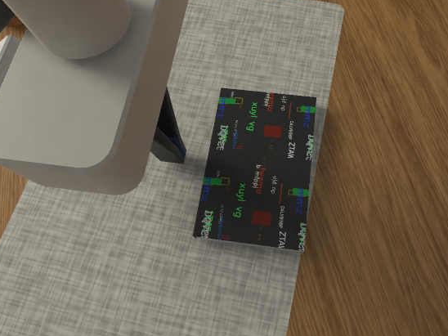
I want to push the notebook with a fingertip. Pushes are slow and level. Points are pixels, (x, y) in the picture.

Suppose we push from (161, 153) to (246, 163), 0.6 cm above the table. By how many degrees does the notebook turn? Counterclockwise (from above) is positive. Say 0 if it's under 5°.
0
